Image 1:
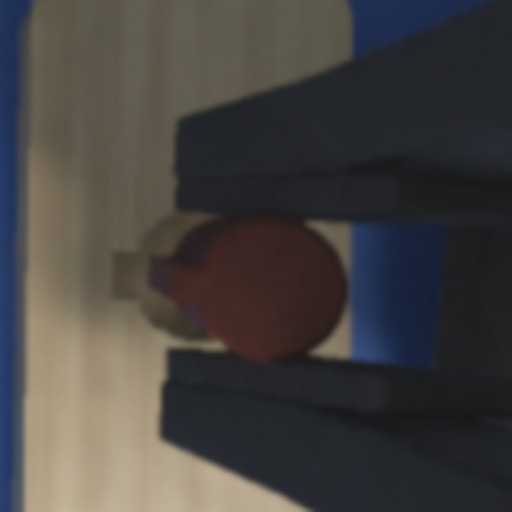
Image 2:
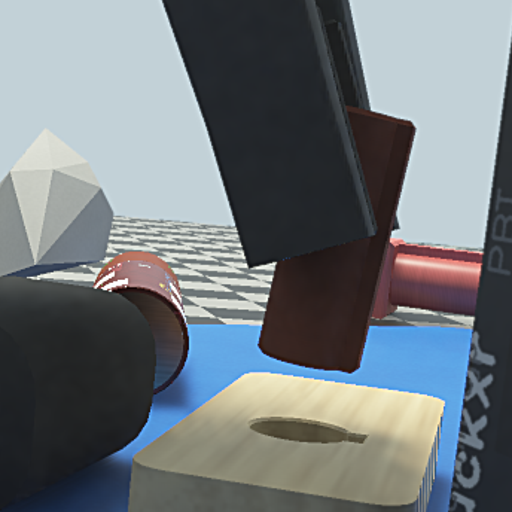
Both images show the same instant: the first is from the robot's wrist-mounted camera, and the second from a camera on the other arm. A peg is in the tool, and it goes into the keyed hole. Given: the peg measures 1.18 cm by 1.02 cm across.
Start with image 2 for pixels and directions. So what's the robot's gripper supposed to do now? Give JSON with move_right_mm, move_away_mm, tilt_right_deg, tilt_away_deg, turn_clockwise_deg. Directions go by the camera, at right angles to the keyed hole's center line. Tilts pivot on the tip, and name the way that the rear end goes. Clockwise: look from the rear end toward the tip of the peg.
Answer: {"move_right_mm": 0.9, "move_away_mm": -0.1, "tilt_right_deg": -6, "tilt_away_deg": 0, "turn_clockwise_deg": -3}
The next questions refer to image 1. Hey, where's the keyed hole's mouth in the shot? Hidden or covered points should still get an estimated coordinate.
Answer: [199, 274]
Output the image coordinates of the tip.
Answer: [229, 275]
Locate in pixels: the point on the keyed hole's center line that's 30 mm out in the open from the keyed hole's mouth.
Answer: [282, 278]
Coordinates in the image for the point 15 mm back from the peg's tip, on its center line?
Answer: [250, 282]
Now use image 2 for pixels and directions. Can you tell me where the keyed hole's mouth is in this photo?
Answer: [299, 429]
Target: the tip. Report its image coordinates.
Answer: [299, 359]
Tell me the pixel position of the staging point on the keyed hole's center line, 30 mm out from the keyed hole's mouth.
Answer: [329, 168]
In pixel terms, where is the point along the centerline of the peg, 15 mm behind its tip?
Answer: [329, 231]
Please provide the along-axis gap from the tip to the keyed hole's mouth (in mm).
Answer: 8.1
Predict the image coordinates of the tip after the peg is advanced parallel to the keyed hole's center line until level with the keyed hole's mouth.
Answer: [292, 428]
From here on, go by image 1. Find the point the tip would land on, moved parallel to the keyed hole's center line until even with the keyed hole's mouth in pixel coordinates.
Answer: [210, 274]
